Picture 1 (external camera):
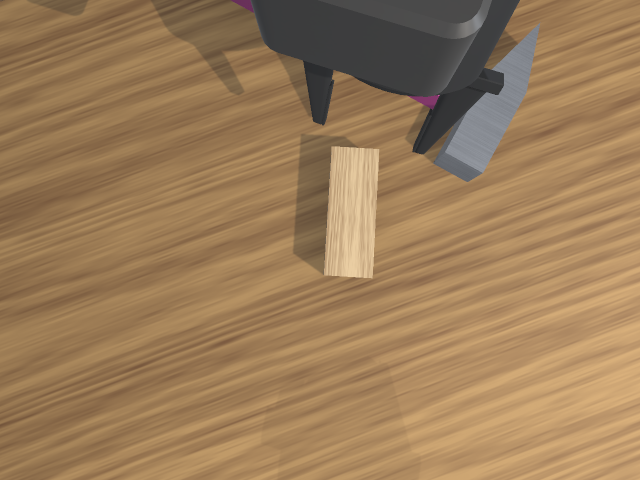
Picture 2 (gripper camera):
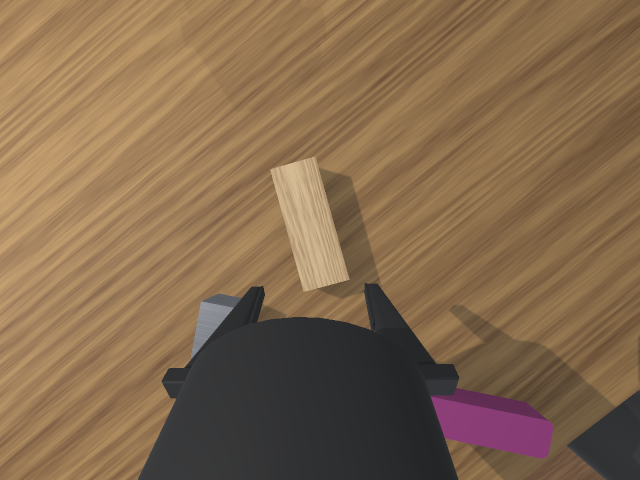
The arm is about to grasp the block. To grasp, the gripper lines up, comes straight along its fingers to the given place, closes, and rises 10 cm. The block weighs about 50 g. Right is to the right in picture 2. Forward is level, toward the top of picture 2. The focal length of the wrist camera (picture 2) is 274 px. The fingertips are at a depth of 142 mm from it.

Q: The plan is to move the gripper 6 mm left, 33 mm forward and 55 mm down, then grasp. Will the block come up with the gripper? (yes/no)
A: yes
